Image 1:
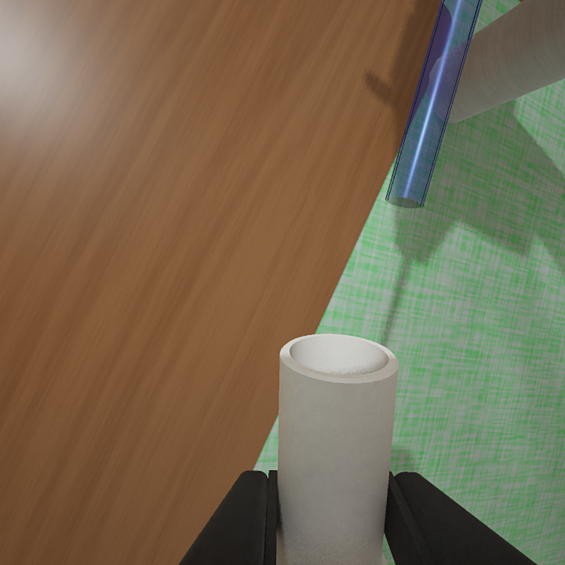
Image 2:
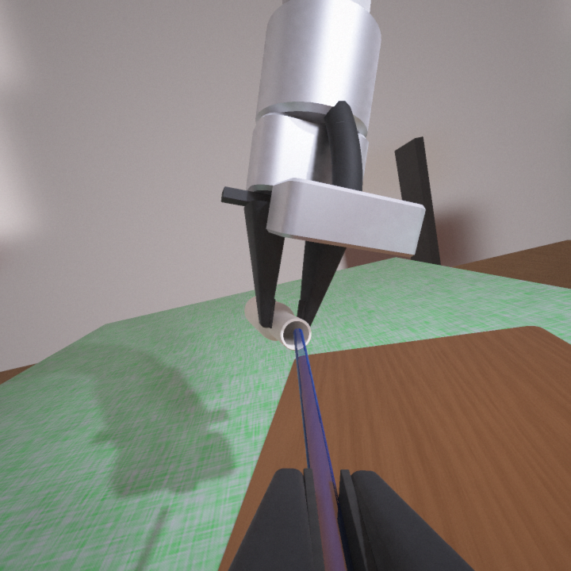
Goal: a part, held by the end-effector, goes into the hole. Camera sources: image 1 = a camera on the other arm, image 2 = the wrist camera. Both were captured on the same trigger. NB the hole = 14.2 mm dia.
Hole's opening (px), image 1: (337, 352)
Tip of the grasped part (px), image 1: (404, 202)
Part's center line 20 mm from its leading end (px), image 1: (451, 36)
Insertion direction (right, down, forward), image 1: [-0.02, 0.98, 0.18]
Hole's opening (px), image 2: (296, 334)
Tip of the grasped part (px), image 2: (298, 333)
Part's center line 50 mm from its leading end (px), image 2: (305, 380)
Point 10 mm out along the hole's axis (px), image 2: (302, 338)
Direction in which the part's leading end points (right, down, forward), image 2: [-0.01, -0.14, 0.99]
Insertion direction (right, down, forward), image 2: [-0.26, -0.04, 0.96]
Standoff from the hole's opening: 21.1 mm
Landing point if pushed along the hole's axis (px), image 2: (285, 325)
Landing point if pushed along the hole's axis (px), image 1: (389, 366)
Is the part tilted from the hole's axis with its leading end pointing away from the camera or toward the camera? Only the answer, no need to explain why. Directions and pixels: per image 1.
Toward
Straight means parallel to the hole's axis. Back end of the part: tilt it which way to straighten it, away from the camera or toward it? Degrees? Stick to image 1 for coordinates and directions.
Toward the camera, 11°
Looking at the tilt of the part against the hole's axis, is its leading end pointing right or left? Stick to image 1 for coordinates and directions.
Left
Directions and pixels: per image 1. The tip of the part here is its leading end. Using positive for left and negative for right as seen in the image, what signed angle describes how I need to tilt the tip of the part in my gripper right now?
-11°
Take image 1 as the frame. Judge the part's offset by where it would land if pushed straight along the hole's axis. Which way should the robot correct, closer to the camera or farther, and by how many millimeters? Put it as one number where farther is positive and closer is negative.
+2.5 mm
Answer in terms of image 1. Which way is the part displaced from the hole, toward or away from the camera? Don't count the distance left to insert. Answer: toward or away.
toward
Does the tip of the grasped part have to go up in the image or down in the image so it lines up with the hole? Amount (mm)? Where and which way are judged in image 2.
Down, 5.0 mm
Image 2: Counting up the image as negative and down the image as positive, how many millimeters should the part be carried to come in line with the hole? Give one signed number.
+5.0 mm
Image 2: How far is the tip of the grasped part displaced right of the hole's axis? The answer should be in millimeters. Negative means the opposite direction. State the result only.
-5.6
